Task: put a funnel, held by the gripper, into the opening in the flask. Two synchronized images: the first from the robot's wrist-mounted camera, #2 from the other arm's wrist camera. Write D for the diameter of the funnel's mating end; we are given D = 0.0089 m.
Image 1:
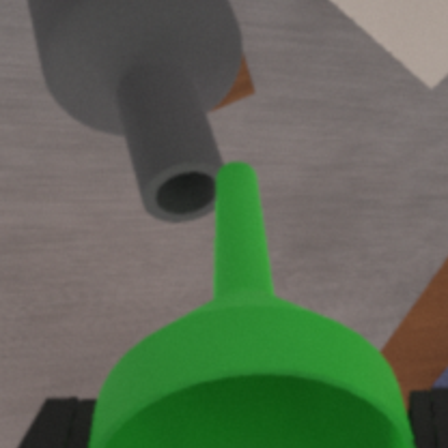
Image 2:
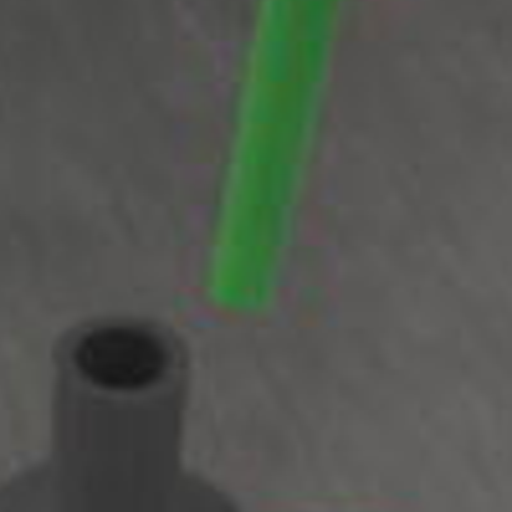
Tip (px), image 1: [236, 179]
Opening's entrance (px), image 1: [186, 193]
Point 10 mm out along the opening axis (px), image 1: [199, 233]
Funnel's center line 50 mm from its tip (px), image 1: [247, 366]
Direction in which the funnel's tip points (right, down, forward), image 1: [-0.11, -0.59, 0.80]
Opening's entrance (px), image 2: [121, 357]
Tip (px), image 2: [238, 300]
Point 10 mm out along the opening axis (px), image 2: [124, 296]
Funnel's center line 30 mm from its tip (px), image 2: [290, 55]
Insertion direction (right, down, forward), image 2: [0.02, 0.73, 0.68]
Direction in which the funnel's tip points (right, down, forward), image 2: [-0.14, 0.92, 0.36]
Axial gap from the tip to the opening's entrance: 9 mm
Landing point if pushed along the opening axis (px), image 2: [232, 354]
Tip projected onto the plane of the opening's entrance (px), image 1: [224, 144]
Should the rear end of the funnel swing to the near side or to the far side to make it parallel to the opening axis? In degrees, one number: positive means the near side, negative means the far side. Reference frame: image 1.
-22
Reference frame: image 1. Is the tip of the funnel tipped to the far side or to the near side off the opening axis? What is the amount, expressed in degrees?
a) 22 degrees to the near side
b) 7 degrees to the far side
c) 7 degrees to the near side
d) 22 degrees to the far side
d
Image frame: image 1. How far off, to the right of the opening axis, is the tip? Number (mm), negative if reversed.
10
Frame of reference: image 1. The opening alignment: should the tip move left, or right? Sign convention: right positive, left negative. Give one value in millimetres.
-10
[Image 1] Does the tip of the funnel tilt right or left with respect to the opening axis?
Right
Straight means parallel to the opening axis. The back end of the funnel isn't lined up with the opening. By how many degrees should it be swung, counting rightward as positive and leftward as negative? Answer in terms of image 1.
+9°
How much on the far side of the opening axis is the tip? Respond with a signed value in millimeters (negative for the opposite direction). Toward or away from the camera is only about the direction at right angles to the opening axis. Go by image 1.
-10
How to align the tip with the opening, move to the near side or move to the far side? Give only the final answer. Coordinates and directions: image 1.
Far side
